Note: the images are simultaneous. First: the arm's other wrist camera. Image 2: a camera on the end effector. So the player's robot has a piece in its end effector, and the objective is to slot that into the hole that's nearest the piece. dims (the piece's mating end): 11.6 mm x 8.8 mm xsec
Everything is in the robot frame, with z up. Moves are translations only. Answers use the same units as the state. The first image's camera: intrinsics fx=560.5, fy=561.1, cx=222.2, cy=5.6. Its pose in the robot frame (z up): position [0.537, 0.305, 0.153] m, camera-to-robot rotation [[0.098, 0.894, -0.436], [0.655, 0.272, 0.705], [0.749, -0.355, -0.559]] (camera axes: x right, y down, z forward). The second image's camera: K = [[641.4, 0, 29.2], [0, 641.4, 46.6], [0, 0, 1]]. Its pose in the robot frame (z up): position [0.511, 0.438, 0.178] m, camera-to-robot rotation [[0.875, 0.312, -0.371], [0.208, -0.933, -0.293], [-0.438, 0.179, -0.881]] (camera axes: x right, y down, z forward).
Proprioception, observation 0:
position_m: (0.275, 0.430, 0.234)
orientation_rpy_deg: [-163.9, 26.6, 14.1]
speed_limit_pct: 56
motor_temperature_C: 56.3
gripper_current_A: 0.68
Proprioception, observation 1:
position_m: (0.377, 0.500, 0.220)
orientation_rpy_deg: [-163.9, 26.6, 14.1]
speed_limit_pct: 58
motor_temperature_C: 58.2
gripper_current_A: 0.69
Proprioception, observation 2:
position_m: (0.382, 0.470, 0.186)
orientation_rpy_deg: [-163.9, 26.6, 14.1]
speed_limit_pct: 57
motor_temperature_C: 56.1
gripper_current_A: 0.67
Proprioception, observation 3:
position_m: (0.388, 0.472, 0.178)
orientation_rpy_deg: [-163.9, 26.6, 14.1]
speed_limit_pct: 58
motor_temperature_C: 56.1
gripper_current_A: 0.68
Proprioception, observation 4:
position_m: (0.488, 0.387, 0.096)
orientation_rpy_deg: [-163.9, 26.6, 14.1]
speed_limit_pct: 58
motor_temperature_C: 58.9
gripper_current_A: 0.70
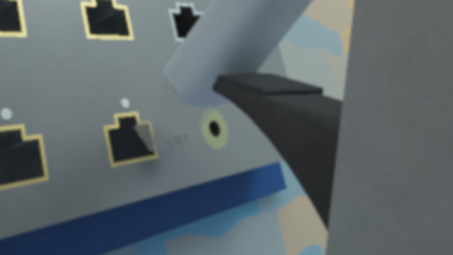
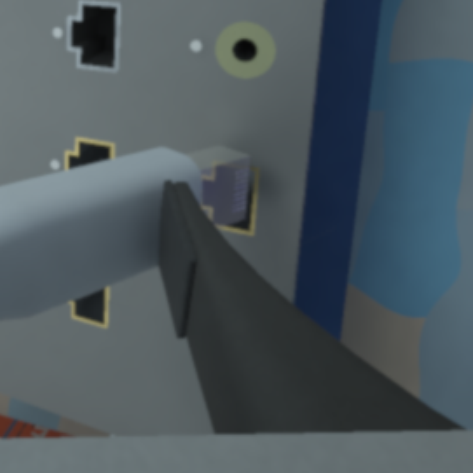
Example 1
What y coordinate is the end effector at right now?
0.387
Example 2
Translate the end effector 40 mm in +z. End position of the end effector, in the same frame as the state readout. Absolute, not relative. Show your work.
Now at (0.488, 0.387, 0.096)
Move by (0.000, 0.000, 0.040)
x: 0.488 + 0.000 = 0.488
y: 0.387 + 0.000 = 0.387
z: 0.096 + 0.040 = 0.136
Answer: (0.488, 0.387, 0.136)
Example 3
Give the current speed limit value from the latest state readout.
58%
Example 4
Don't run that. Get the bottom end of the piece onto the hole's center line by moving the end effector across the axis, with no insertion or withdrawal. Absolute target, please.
(0.489, 0.382, 0.096)
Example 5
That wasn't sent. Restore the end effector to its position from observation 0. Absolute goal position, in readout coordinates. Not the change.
(0.275, 0.430, 0.234)
